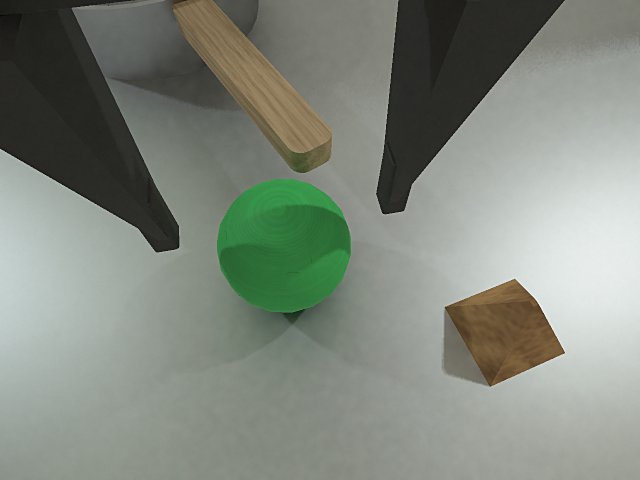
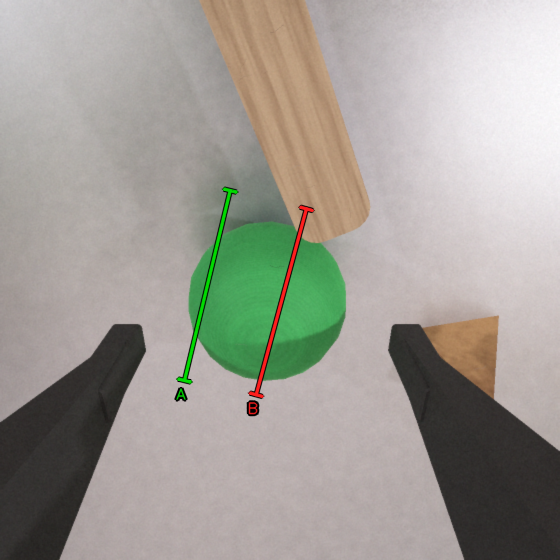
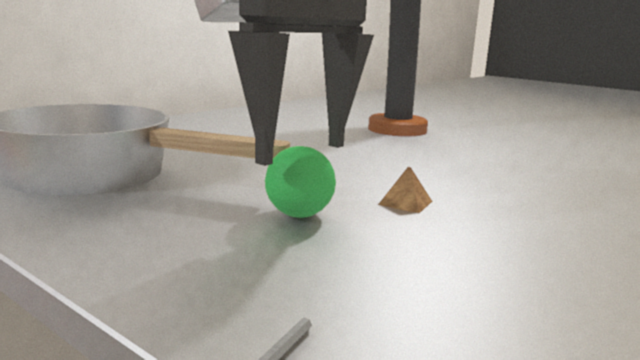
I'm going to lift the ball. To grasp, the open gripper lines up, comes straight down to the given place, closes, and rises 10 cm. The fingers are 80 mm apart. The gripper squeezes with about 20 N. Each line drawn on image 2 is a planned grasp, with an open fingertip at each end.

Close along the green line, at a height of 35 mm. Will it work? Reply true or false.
false
